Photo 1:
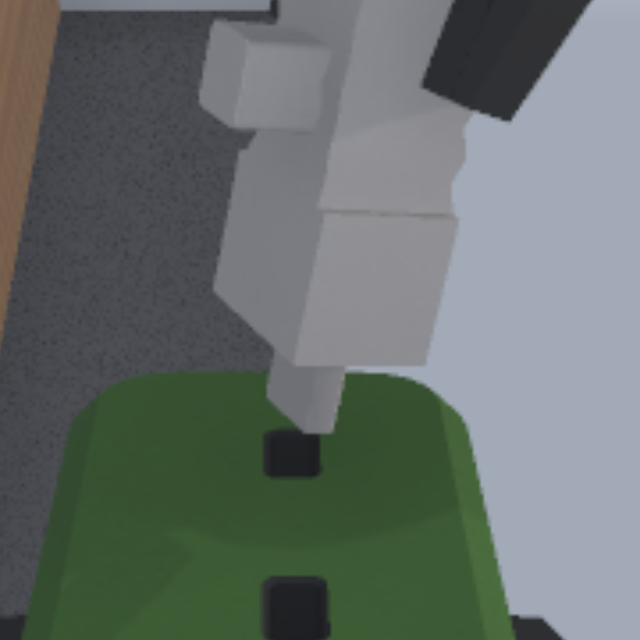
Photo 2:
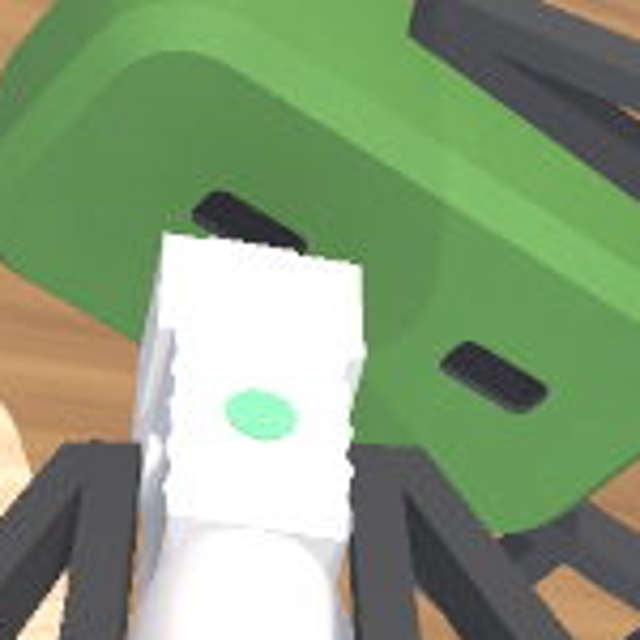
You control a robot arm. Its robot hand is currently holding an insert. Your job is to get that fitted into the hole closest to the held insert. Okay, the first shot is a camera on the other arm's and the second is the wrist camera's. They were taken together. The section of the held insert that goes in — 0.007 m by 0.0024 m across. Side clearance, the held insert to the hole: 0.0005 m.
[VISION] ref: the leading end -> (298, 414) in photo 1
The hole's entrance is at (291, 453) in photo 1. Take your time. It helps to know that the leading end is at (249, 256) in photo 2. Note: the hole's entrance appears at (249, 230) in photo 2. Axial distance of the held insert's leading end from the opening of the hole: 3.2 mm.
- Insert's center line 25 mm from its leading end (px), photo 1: (369, 81)
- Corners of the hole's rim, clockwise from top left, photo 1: (268, 431), (313, 431), (316, 476), (268, 476)
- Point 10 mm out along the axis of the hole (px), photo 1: (292, 326)
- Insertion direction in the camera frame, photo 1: [0.00, 0.92, 0.39]
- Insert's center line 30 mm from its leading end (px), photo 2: (244, 527)
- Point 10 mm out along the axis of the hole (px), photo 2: (234, 326)
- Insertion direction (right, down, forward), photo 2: [0.09, -0.65, 0.75]
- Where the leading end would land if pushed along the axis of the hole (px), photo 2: (253, 227)
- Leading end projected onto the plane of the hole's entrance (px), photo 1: (298, 453)
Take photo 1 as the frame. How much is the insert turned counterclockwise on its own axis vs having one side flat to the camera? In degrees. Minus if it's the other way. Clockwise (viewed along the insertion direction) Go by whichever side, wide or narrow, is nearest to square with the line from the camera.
31
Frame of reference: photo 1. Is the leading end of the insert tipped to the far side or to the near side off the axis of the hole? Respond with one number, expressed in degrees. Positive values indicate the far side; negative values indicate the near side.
-1
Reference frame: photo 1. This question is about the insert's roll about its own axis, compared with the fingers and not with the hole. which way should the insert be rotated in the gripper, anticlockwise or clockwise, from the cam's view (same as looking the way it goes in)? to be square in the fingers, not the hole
anticlockwise
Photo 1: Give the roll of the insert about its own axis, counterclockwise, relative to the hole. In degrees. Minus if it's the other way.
25
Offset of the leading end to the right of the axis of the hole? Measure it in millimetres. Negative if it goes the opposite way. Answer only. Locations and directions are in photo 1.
0
